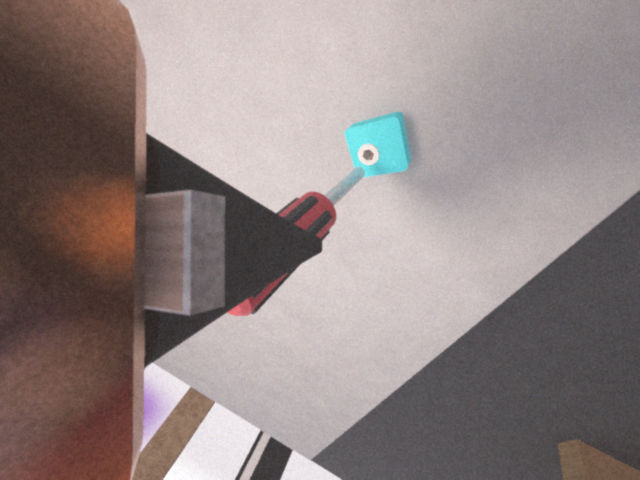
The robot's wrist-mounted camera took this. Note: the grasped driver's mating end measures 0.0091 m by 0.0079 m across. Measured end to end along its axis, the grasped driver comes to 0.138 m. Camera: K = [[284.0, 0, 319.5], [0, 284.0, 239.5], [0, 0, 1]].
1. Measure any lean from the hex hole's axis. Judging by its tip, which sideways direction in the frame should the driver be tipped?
Left
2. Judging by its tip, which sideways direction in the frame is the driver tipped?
Right
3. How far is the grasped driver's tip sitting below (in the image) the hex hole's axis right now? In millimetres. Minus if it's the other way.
7.7
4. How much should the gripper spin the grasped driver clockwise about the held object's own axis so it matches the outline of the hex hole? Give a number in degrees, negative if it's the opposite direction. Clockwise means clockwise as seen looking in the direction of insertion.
-5
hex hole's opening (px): (368, 155)
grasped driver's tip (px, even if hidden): (360, 171)
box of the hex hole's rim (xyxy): [362, 149, 373, 160]
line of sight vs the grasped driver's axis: 33 degrees
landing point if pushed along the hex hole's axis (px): (365, 164)
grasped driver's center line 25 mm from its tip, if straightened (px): (348, 187)
